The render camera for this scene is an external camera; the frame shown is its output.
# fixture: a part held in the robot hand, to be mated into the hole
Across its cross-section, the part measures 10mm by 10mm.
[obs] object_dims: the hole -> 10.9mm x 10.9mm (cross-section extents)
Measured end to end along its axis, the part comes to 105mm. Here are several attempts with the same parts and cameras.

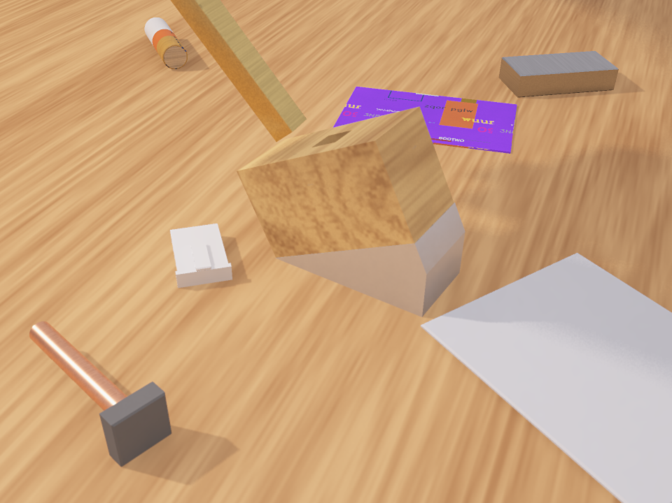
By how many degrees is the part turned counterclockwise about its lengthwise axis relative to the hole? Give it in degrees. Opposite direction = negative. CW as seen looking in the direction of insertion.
1

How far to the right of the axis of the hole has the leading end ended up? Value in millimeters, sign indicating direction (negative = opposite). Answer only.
-11.8

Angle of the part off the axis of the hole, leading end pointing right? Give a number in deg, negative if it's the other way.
14
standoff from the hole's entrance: 6.0 mm

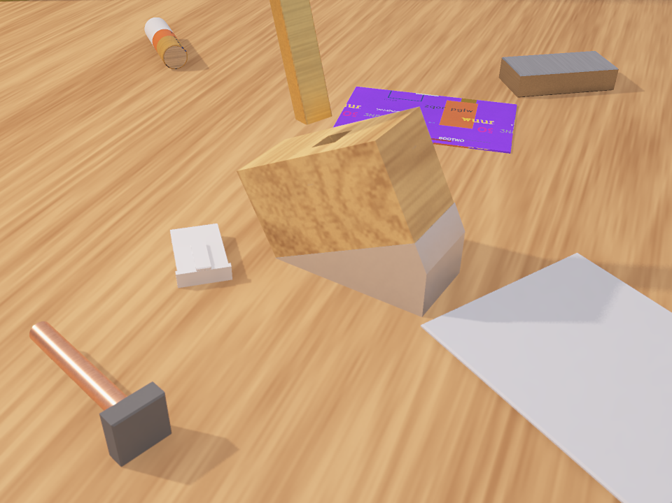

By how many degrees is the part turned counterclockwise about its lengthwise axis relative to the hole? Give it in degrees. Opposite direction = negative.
-30

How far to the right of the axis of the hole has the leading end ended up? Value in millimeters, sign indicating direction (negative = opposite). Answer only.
-3.0

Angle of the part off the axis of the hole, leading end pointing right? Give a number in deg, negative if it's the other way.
-10
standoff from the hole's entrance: 8.5 mm

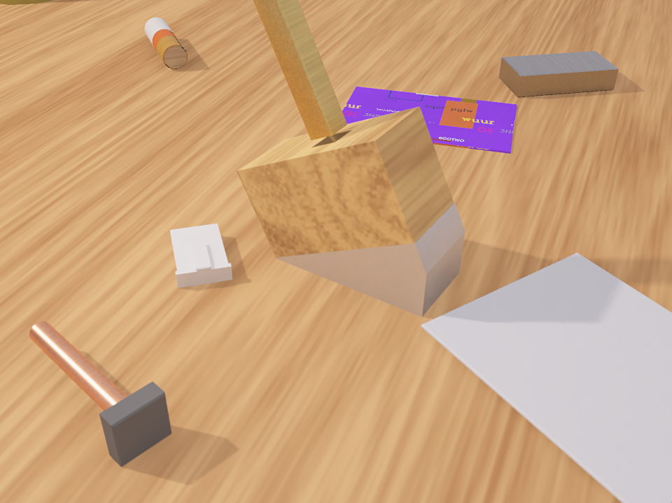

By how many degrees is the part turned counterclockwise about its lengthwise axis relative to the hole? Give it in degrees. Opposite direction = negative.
0

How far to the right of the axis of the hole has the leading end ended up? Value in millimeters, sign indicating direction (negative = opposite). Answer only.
0.0

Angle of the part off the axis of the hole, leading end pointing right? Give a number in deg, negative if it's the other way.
0
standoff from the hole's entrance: 2.4 mm

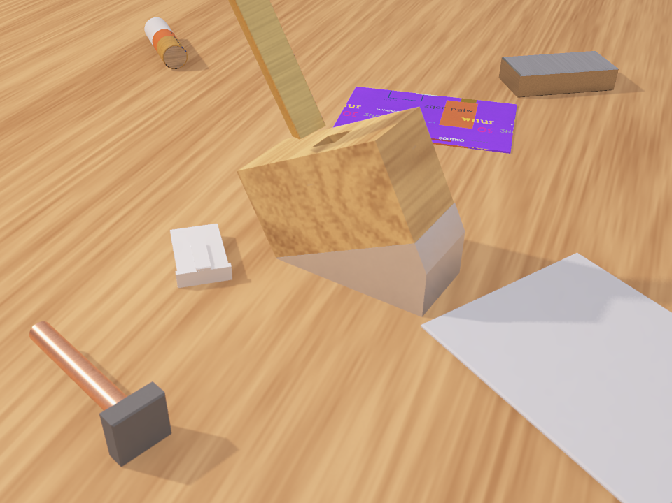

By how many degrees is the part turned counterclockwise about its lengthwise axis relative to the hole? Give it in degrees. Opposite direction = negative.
-36

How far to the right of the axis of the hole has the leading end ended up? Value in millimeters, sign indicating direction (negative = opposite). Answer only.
-6.1

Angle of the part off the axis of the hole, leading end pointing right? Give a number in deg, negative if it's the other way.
2
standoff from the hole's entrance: 6.7 mm

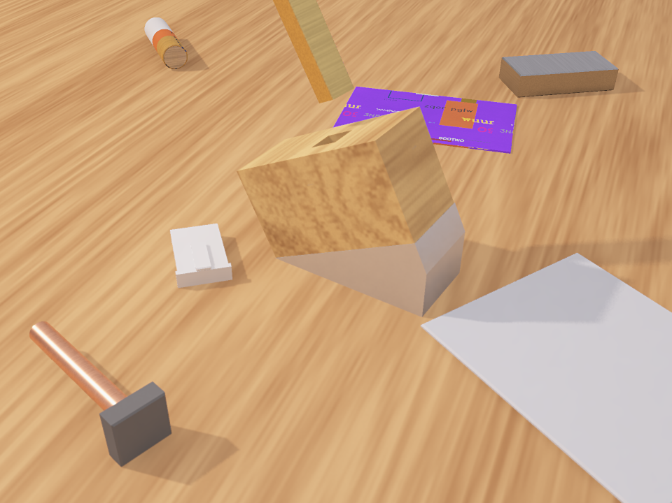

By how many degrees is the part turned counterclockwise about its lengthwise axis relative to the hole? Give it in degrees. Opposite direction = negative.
-19

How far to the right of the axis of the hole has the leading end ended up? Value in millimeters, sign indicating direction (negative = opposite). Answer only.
7.0

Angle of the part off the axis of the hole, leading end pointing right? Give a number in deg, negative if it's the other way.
2
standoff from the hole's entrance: 11.6 mm

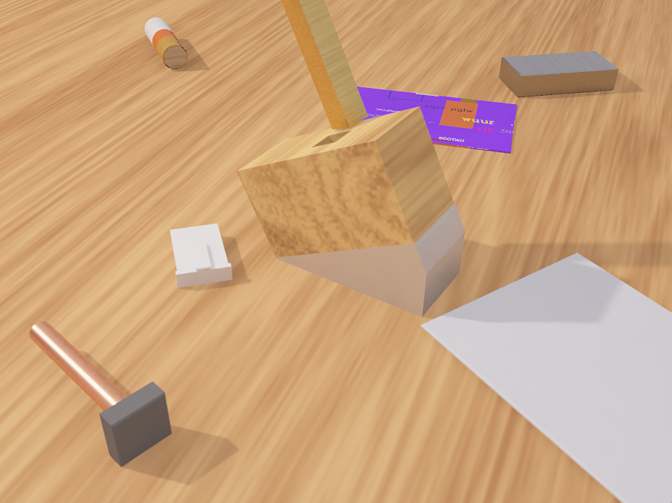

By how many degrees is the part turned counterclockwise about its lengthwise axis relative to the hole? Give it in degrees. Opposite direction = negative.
-13

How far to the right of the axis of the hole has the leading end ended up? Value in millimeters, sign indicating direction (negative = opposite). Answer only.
8.0

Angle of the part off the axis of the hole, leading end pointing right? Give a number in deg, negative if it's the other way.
0
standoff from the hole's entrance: 0.8 mm

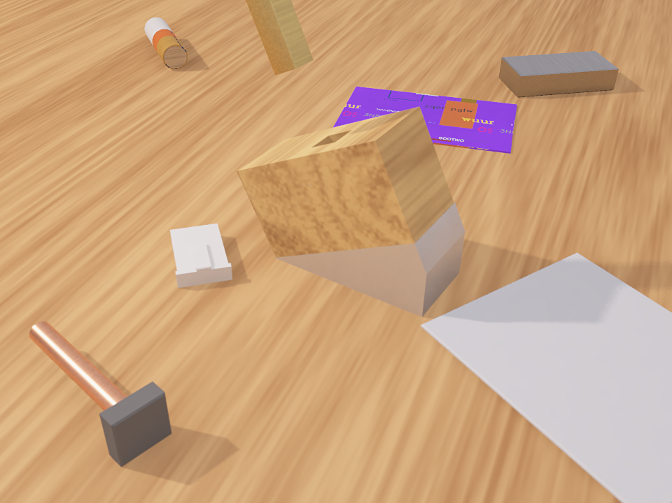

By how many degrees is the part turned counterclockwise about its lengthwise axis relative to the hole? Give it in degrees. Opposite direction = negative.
0

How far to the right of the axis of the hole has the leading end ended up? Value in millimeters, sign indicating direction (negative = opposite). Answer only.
-2.7

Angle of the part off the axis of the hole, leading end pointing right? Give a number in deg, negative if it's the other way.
-1
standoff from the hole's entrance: 27.0 mm

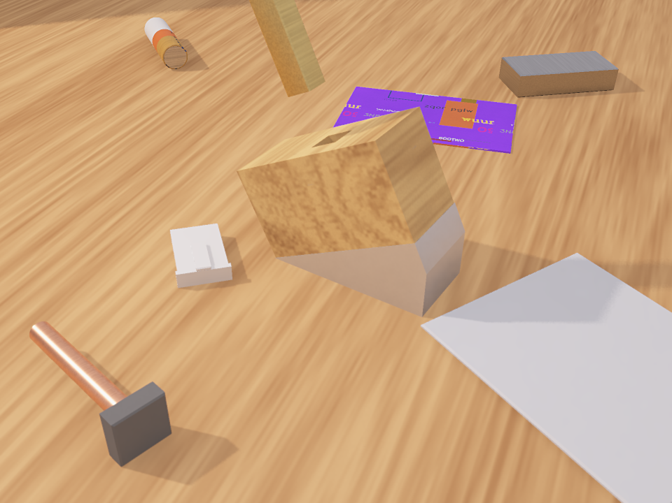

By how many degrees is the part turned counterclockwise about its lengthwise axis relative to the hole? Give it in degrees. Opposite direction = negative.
2

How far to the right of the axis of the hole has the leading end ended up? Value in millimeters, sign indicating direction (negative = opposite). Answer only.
-1.5

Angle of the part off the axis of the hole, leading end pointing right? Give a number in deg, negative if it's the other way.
-1
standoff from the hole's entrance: 18.8 mm
